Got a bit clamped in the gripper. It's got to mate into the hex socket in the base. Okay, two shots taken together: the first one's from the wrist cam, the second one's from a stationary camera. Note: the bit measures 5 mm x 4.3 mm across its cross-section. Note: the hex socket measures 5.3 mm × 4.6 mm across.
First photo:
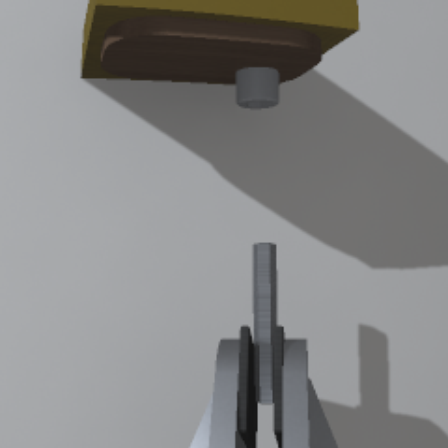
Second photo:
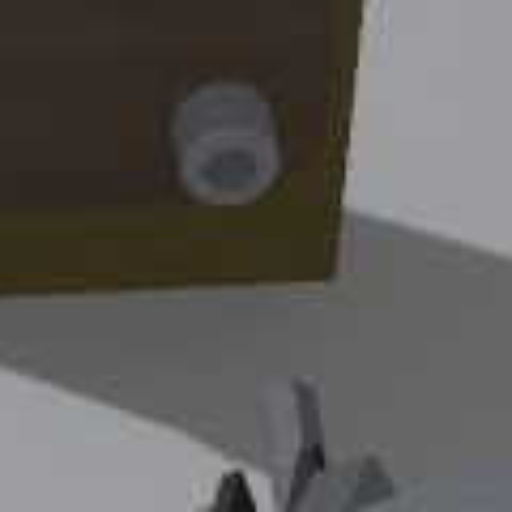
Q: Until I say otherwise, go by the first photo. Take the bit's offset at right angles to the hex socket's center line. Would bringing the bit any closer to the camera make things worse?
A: No
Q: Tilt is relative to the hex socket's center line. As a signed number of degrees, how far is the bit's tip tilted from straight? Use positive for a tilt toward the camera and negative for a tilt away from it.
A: -2°
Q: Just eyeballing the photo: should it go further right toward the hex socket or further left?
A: It should go further left.
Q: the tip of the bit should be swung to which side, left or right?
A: left
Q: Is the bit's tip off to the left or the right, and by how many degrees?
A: The right, 2°
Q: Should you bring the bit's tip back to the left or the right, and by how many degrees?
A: The left, 2°
